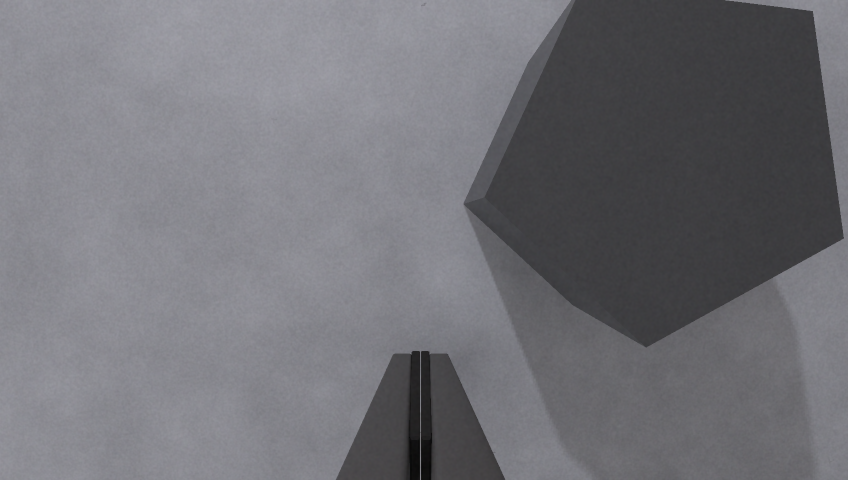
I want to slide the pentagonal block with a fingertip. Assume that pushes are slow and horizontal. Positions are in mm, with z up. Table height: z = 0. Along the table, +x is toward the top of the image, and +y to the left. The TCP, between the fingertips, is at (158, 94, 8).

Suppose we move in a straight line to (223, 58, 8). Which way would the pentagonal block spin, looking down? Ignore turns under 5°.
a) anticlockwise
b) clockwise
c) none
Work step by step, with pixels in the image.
The push goes from (420, 370) to (553, 138).
In the image, it goes mostly up.
The center of mass is at (623, 170). Projected to the push's height, it's at (602, 175).
The push's line passes left of the center of mass.
Pushing up, left of the center of mass, turns it clockwise.
Answer: b

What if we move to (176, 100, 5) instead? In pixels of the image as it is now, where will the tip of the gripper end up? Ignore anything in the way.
(400, 306)
